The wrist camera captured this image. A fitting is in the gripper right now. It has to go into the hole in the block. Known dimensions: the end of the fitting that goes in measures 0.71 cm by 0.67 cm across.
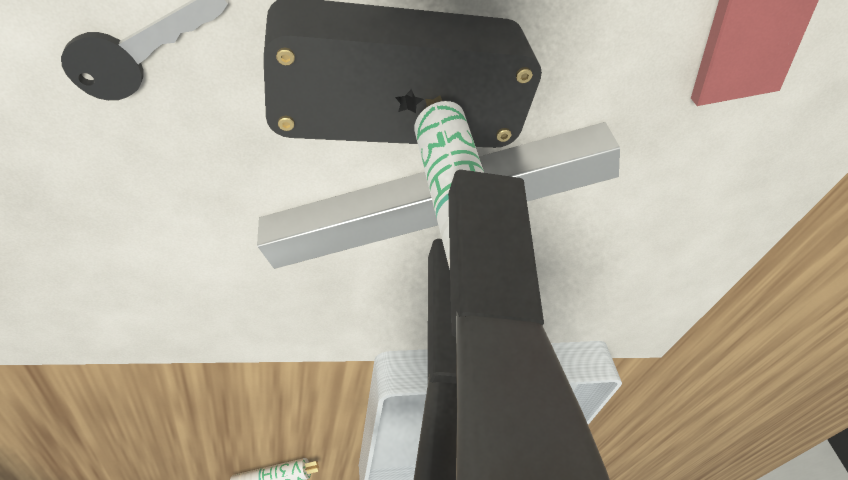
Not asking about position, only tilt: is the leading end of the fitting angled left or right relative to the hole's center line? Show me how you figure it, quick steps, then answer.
Leading end at (433, 104)
20 mm back along its center line: (448, 154)
If it were straight, that would be at (445, 150)
The difference has a component of 2.0 px right
At about 3.85 px/mm, that's 2.0 / 3.85 = 0.5 mm
Its tail end leans asin(0.5 / 20) = 1° that way, so its leading end points left
Answer: Left
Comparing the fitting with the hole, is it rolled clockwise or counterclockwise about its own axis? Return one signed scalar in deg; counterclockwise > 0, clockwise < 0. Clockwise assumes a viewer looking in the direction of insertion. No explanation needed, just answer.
-17
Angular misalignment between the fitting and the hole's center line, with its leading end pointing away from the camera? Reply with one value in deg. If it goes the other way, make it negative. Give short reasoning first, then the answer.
If it were straight, the fitting would be seen about 36° from end-on
It's seen about 41° from end-on
Its tail end leans 41 - 36 = 5° away from the camera, so its leading end points toward the camera
Answer: -5
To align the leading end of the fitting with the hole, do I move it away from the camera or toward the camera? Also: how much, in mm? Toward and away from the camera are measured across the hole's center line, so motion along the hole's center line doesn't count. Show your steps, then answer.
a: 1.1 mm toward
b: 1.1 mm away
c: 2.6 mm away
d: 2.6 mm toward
Leading end at (433, 104), hole at (408, 102)
Gap along the axis ≈ 0.4 mm
Pushed straight in, it lands at (433, 103)
Its miss has a component of 7.6 px away from the camera
Scale that way ≈ 2.96 px/mm
Offset = 7.6 / 2.96 = 2.6 mm
Answer: d
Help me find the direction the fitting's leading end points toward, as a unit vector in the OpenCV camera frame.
[-0.18, -0.79, 0.59]
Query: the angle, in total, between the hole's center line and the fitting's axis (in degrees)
5°
